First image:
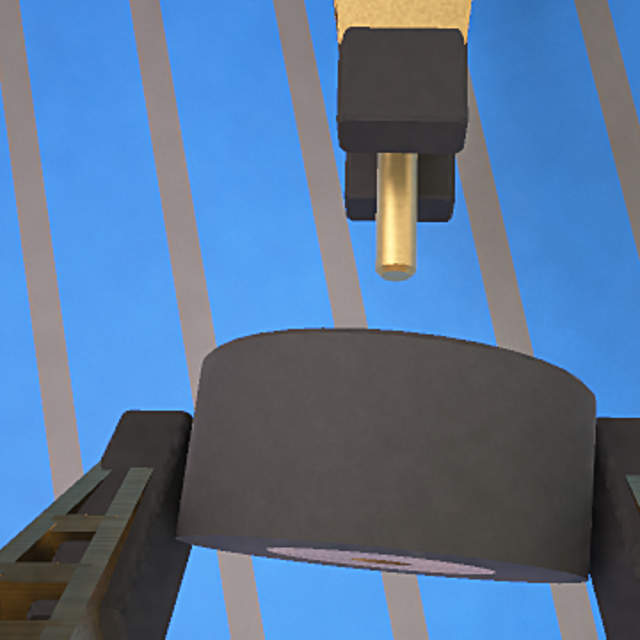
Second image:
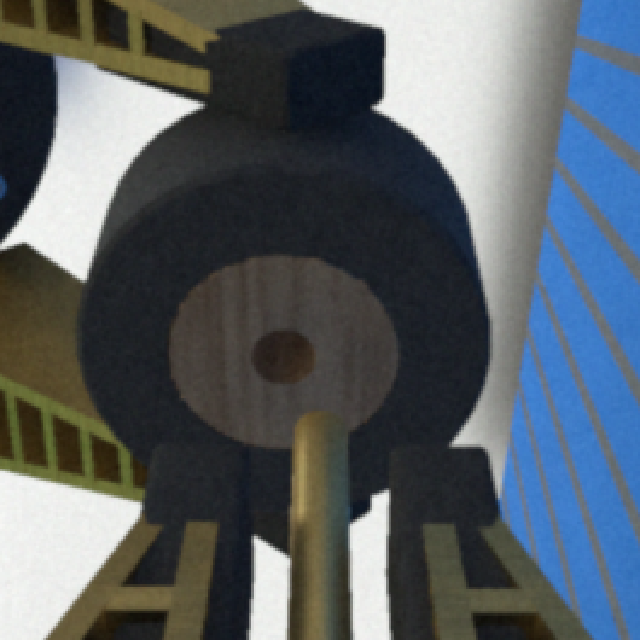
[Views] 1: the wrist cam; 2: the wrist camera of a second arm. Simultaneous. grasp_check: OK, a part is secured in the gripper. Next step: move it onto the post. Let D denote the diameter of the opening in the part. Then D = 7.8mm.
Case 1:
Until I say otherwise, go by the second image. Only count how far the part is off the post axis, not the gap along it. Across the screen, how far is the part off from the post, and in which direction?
4 mm to the left
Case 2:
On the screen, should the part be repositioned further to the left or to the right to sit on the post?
It should be repositioned further to the right.
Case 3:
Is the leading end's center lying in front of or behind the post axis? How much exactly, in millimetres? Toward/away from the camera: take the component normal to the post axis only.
behind, 1 mm
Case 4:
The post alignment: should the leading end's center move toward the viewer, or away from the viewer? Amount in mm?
toward, 1 mm
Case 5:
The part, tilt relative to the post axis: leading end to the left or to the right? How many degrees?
0°
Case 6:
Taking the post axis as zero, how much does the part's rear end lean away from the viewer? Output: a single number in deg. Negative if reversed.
-5
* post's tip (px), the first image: (395, 276)
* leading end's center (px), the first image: (398, 387)
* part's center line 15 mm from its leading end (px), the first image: (386, 504)
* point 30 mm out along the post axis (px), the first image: (392, 496)
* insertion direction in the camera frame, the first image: [0.02, -0.97, 0.25]
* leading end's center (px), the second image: (283, 357)
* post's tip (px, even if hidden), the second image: (320, 428)
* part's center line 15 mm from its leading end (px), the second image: (286, 293)
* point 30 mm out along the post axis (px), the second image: (321, 304)
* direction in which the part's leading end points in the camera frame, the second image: [-0.01, 0.57, -0.82]
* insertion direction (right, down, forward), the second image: [-0.01, 0.50, -0.86]
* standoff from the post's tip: 17 mm
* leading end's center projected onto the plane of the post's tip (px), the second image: (279, 432)
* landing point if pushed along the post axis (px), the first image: (399, 264)
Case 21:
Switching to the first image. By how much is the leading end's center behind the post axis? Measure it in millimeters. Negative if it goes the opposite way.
-4
